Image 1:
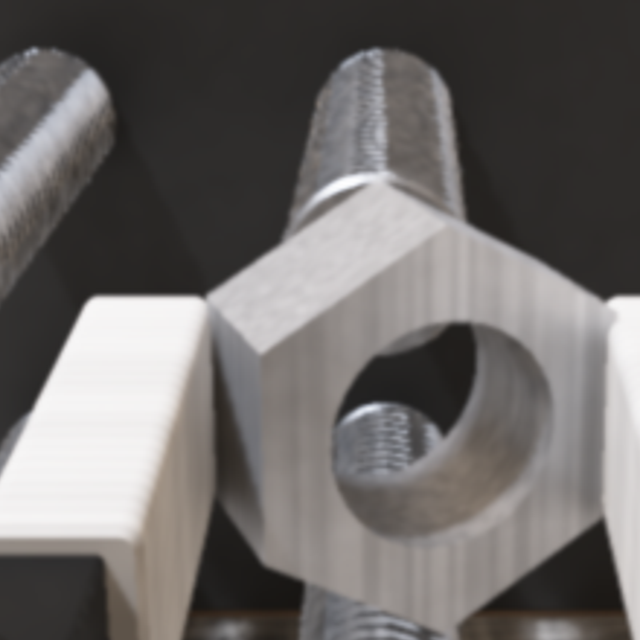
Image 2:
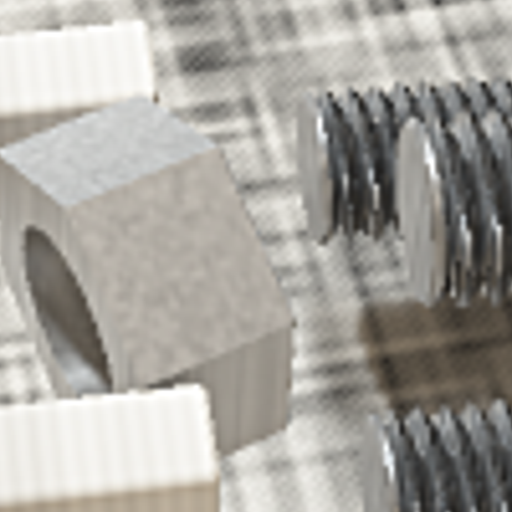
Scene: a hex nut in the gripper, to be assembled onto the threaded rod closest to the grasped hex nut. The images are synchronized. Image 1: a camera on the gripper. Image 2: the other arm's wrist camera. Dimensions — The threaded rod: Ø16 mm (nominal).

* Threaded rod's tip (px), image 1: [376, 267]
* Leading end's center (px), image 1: [376, 373]
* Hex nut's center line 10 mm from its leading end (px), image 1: [425, 418]
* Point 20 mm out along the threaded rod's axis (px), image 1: [372, 343]
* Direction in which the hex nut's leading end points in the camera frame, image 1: [-0.36, -0.28, 0.89]
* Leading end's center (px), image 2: [215, 258]
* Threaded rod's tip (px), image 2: [413, 213]
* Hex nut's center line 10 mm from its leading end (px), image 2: [106, 304]
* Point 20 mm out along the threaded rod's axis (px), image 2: [168, 233]
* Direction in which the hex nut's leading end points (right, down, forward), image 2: [0.89, -0.33, 0.33]
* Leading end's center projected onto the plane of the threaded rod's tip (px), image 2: [410, 242]
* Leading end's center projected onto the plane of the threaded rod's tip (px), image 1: [379, 309]
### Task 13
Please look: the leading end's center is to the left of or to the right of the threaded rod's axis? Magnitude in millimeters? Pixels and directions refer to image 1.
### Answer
Right, 0.4 mm
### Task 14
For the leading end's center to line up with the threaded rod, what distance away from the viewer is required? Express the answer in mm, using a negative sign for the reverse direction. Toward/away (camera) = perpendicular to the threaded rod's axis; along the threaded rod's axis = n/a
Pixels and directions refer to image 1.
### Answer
-3.5
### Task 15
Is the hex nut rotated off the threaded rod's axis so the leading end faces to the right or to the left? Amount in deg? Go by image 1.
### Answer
Left, 20.9 degrees
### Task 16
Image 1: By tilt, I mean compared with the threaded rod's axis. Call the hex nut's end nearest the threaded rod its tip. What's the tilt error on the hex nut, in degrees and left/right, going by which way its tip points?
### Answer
20.9° left
